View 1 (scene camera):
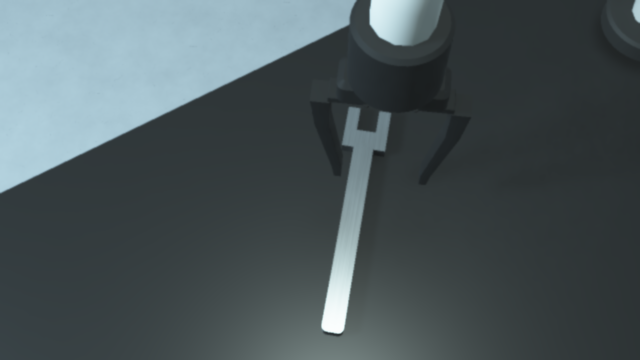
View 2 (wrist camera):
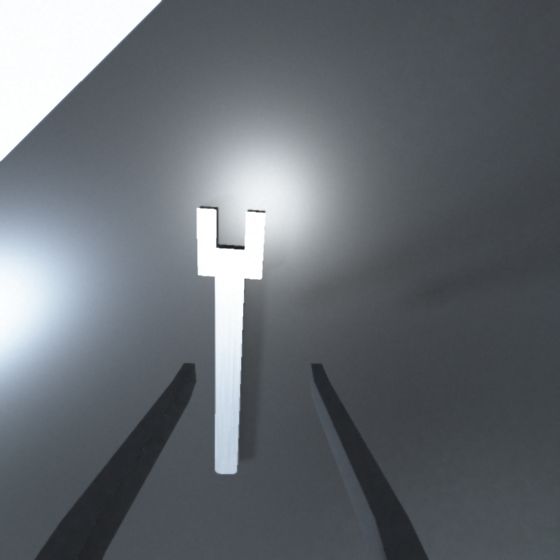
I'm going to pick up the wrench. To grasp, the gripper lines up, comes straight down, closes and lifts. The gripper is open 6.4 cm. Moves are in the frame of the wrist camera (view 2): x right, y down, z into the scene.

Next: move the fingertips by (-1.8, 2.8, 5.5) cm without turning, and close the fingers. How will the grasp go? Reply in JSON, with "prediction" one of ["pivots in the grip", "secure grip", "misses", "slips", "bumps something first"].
{"prediction": "secure grip"}
